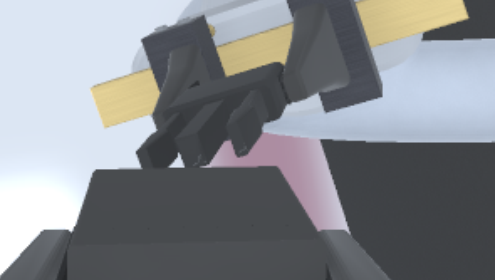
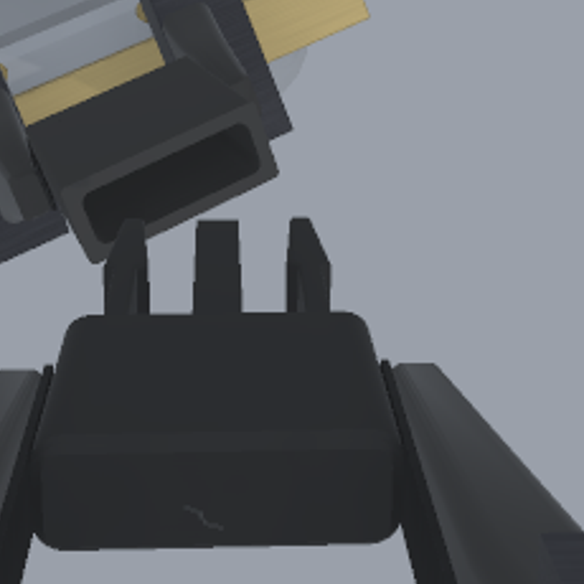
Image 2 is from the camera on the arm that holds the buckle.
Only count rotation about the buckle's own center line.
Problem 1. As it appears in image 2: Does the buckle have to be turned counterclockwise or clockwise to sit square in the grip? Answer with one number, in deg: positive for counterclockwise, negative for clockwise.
0
